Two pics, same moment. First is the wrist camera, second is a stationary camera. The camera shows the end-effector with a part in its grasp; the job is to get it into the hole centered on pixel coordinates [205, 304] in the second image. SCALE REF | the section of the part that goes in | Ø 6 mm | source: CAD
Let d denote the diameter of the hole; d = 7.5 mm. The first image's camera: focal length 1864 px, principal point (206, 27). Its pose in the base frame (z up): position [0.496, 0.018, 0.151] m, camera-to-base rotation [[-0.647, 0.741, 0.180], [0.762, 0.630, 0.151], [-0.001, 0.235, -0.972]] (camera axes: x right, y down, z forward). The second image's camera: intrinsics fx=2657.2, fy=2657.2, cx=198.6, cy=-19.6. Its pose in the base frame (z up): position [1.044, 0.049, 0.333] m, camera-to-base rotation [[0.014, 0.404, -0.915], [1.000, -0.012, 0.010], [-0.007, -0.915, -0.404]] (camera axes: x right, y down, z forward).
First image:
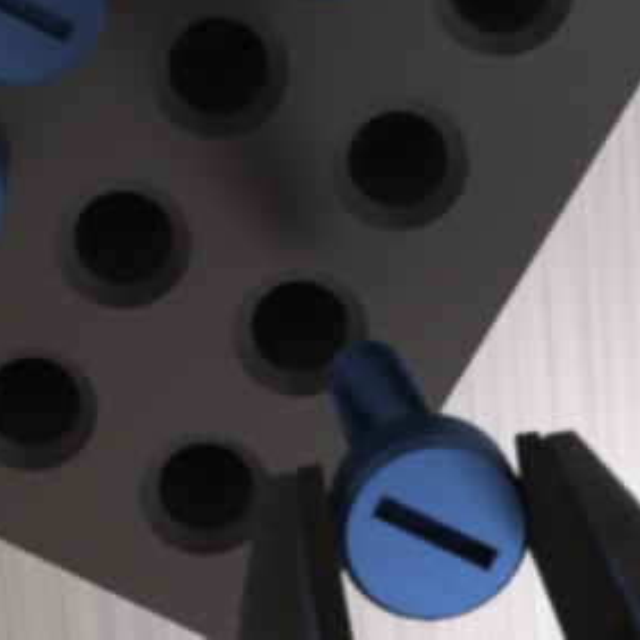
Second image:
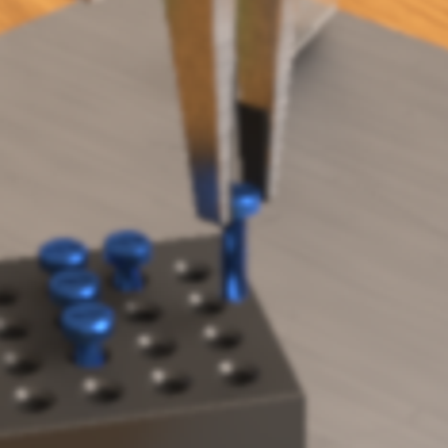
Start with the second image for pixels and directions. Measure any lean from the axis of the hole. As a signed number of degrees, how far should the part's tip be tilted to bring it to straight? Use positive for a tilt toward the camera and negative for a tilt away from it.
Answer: -6°

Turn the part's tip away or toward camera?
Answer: away

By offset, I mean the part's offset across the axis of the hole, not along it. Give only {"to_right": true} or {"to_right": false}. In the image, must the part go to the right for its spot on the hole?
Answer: {"to_right": false}

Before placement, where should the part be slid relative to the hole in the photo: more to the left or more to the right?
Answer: It should be slid more to the left.

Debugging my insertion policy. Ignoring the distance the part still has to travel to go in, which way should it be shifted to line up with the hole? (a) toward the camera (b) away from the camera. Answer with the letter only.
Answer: b

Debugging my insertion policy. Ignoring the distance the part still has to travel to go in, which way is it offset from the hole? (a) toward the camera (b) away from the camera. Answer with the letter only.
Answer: a
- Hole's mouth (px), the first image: (399, 164)
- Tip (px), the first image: (366, 377)
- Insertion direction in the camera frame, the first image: [0.00, -0.24, 0.97]
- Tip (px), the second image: (233, 295)
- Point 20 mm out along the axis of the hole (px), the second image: (205, 227)
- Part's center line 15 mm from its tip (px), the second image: (234, 233)
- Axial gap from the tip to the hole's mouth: 9 mm
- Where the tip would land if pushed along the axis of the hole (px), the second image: (233, 330)
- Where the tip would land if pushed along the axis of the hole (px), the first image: (356, 327)

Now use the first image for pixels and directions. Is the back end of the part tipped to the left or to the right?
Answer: right

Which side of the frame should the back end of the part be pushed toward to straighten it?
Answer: Left
